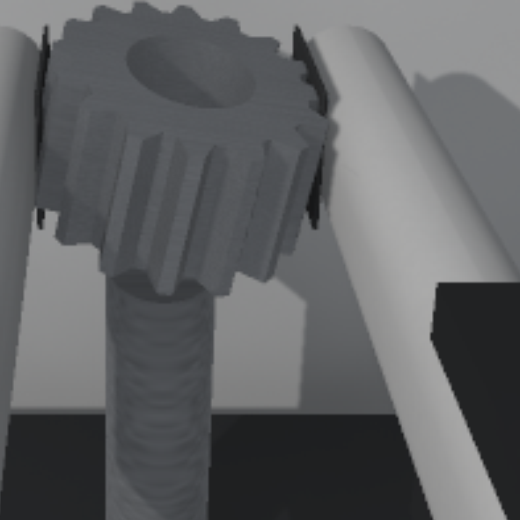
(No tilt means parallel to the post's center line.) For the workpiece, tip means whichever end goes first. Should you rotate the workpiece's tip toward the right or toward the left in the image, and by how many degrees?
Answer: Toward the right, 10°
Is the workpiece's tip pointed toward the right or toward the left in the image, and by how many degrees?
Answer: Toward the left, 10°
